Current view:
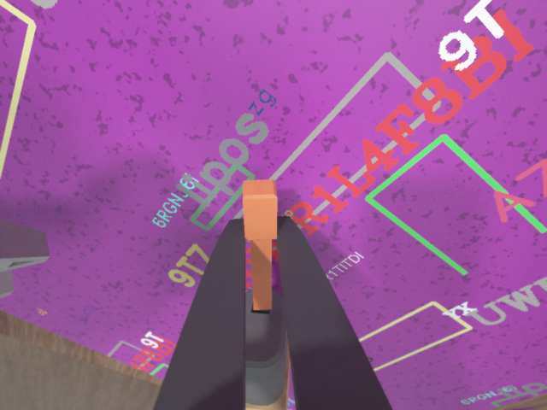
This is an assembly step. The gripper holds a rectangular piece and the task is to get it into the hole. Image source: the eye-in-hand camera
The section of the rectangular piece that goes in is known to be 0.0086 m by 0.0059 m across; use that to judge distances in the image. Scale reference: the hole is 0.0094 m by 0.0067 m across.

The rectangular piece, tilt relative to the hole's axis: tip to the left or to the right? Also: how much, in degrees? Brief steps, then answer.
Tip at [262, 304]
50 mm back along its center line: [260, 224]
If it were straight, that would be at [257, 225]
The difference has a component of 3.0 px to the right
At about 2.55 px/mm, that's 3.0 / 2.55 = 1.2 mm
Its rear end leans asin(1.2 / 50) = 1° that way, so its tip points to the left
So: Left, 1 degree
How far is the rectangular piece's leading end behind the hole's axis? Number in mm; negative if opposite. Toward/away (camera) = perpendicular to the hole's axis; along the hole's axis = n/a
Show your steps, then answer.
Tip at [262, 304], hole at [260, 307]
Gap along the axis ≈ 8.4 mm
Pushed straight in, it lands at [263, 315]
Its miss has a component of 7.8 px toward the viewer
Scale that way ≈ 1.73 px/mm
Offset = 7.8 / 1.73 = 4.5 mm
So: -4.5
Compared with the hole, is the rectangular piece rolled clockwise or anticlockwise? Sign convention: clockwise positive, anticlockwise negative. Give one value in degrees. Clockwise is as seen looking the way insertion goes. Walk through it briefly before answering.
Across its tip, its midline runs from [253, 305] to [271, 304]
Matched to the hole, that would run from [253, 303] to [271, 305]
So it's rolled about 10° anticlockwise
So: -10
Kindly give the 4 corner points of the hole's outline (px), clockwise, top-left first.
[253, 301], [270, 302], [269, 314], [250, 312]
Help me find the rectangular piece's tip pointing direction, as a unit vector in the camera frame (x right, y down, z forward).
[0.00, 0.83, 0.56]
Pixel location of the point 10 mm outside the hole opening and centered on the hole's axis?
[260, 295]
